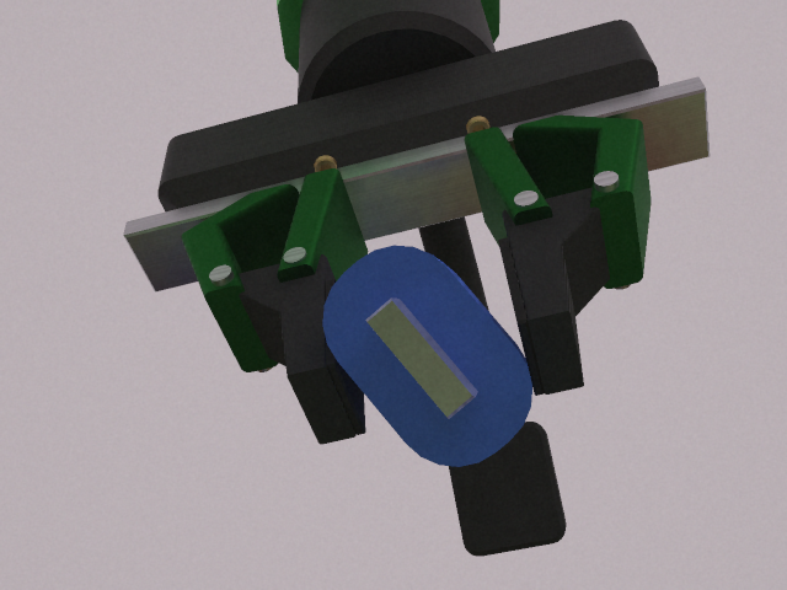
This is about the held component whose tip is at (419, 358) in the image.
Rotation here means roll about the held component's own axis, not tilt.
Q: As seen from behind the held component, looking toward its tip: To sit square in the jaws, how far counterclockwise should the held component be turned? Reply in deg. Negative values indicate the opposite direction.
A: 27.3
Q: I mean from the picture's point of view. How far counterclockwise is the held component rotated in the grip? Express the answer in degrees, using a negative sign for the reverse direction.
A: 27.3
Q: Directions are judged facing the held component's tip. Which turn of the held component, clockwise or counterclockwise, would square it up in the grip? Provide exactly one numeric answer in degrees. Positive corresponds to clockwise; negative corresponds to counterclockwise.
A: 27.3
